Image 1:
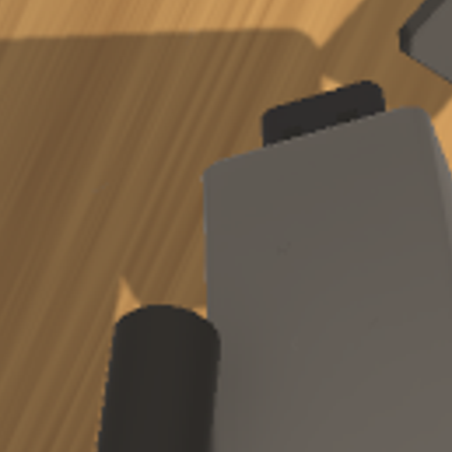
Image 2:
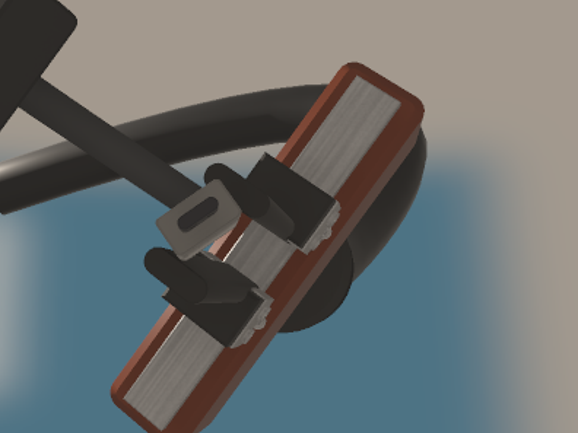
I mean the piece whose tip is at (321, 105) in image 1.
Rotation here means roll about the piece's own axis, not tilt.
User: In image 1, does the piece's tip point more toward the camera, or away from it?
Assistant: away

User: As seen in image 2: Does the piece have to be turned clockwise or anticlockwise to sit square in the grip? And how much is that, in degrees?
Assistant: 19° anticlockwise

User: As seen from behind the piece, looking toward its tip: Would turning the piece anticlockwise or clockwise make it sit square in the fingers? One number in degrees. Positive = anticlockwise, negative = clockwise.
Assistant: -19

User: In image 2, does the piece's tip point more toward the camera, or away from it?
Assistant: toward
